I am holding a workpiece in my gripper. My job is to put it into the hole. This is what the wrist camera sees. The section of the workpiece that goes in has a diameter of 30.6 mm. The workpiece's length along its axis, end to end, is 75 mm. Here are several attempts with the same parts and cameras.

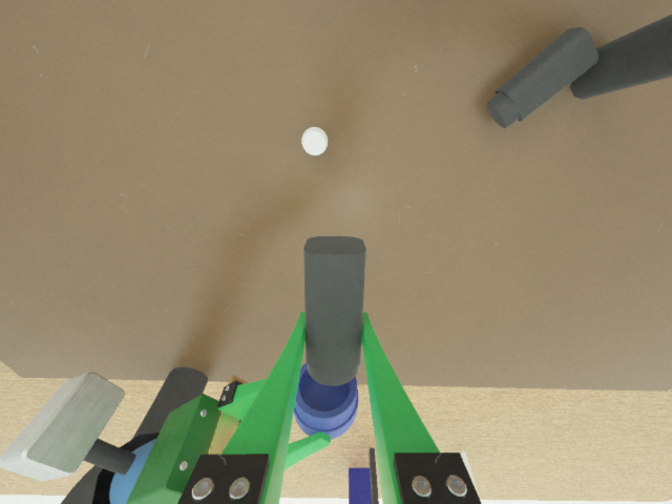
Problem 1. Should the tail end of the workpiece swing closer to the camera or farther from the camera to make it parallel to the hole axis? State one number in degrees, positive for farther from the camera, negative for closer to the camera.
-18

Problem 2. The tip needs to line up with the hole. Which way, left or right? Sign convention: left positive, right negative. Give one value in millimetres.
+4.9

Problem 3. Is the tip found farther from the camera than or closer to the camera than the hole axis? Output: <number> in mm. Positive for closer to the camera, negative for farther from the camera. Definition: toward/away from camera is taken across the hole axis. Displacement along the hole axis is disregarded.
-3.5

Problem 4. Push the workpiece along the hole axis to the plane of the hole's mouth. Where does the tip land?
(333, 378)

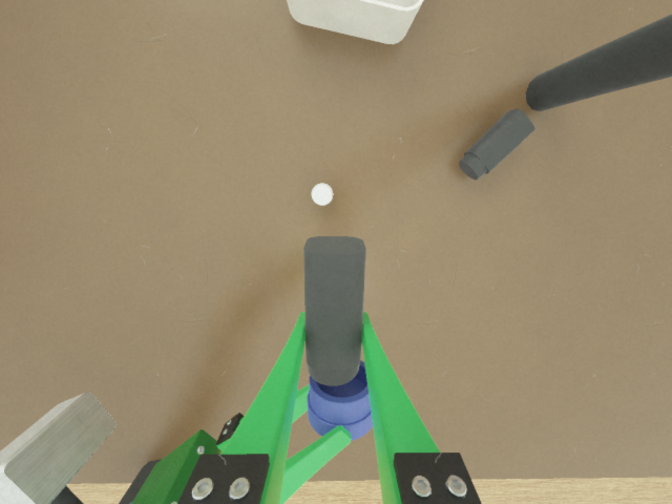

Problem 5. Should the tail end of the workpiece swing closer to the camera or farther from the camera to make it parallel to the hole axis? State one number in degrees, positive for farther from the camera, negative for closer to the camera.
+2

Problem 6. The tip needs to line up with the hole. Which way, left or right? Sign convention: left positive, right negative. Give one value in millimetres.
-5.3

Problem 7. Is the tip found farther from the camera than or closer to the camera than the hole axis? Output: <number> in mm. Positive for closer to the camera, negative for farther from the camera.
-1.9

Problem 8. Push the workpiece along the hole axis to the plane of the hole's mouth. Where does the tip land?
(333, 374)
